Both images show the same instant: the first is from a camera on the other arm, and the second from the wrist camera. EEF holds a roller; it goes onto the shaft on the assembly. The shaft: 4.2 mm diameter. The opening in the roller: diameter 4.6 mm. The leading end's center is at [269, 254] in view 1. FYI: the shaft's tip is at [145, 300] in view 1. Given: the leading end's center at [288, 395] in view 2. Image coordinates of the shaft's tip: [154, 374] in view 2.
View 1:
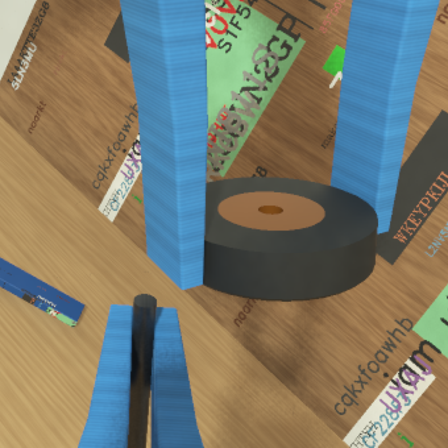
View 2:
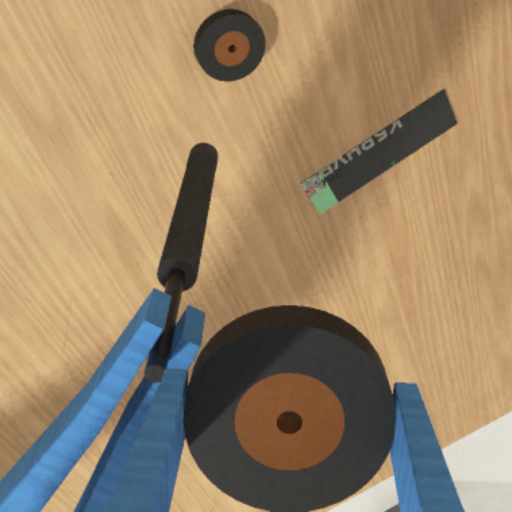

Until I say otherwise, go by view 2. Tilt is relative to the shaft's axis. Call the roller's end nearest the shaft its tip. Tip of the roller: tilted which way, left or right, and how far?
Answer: 2° to the right
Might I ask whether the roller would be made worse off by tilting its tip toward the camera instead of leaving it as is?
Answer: No
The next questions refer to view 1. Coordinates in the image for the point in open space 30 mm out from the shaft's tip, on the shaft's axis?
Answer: [155, 144]
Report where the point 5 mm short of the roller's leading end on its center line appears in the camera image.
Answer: [270, 229]
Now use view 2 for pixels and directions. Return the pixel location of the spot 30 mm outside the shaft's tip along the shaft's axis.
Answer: [128, 492]
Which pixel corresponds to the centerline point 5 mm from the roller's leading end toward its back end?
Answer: [289, 410]
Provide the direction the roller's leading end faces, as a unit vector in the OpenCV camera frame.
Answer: [0.01, -0.26, 0.97]
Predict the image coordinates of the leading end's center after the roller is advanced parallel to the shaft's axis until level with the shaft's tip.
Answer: [288, 381]
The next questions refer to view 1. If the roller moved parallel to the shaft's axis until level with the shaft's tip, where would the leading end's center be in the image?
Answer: [266, 273]
